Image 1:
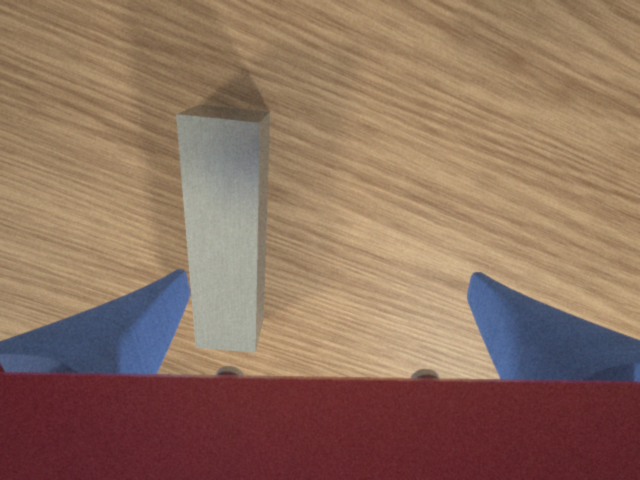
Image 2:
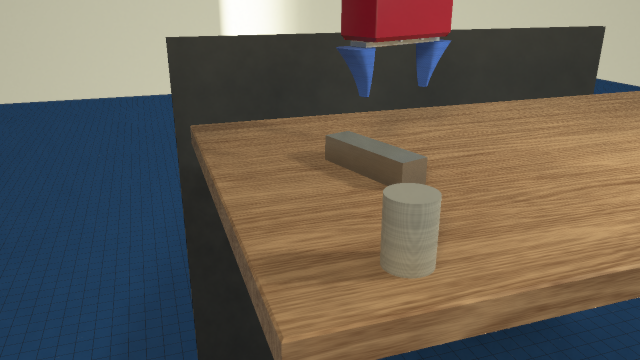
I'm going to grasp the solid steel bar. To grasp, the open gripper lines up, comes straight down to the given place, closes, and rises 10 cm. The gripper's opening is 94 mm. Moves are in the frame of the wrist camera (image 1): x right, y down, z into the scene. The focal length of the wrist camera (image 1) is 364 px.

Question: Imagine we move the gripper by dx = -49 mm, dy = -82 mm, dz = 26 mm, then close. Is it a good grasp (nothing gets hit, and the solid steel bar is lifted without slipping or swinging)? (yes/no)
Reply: no
